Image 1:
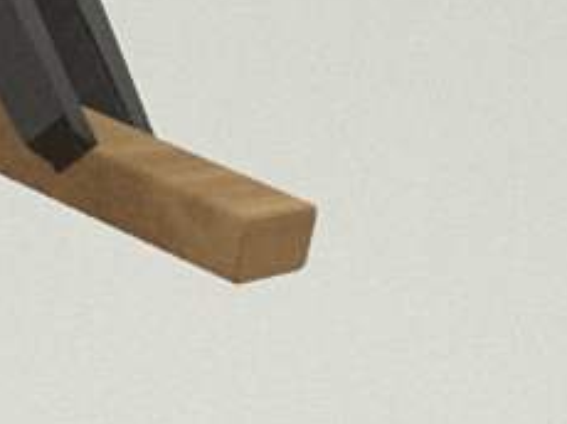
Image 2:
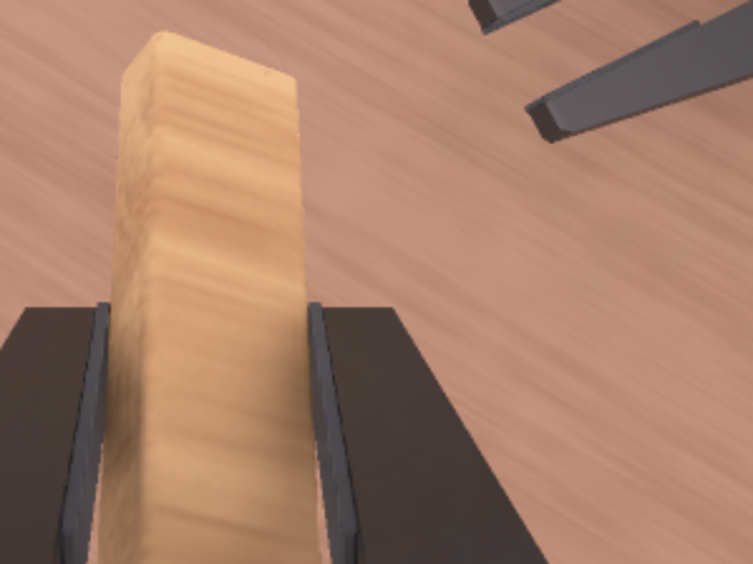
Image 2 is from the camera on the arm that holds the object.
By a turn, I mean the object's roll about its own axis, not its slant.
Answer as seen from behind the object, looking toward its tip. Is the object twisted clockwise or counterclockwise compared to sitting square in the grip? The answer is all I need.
Clockwise
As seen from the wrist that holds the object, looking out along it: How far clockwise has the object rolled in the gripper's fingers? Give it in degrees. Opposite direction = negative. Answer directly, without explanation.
29
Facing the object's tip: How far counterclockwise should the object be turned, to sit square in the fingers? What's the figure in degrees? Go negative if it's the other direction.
-29
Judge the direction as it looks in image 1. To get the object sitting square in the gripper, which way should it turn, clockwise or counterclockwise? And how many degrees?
29° clockwise
